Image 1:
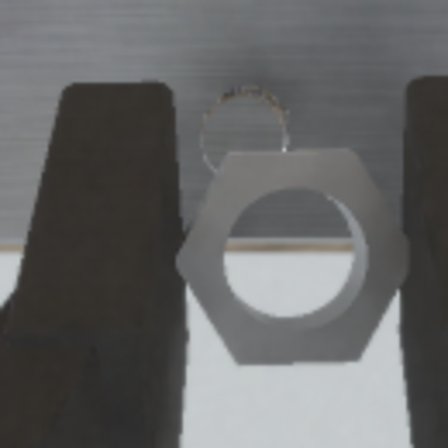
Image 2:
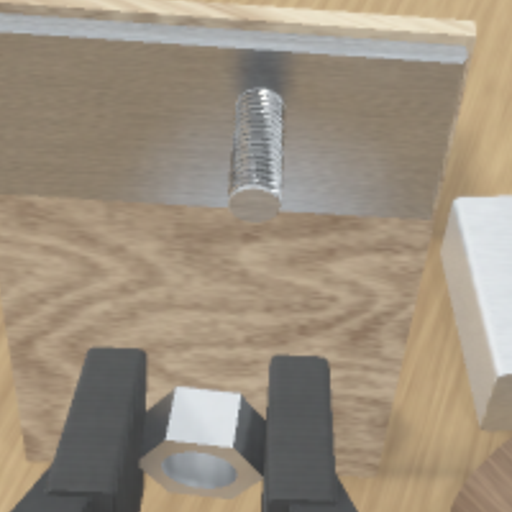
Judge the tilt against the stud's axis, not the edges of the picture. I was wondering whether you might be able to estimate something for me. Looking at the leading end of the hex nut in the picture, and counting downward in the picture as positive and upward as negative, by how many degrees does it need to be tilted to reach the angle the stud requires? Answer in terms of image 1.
-3°

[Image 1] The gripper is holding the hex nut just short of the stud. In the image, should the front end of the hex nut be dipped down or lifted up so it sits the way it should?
up

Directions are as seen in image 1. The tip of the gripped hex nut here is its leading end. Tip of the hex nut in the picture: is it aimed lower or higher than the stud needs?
lower

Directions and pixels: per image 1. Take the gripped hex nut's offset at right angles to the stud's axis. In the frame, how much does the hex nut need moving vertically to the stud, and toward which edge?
6 mm, toward the top edge

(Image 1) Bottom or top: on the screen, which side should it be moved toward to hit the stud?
top

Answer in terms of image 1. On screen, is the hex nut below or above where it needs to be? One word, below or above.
below

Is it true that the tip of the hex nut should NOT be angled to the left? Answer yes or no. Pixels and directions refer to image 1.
yes

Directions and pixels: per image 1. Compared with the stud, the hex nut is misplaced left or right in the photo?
Right

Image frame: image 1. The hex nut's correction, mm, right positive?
-5 mm
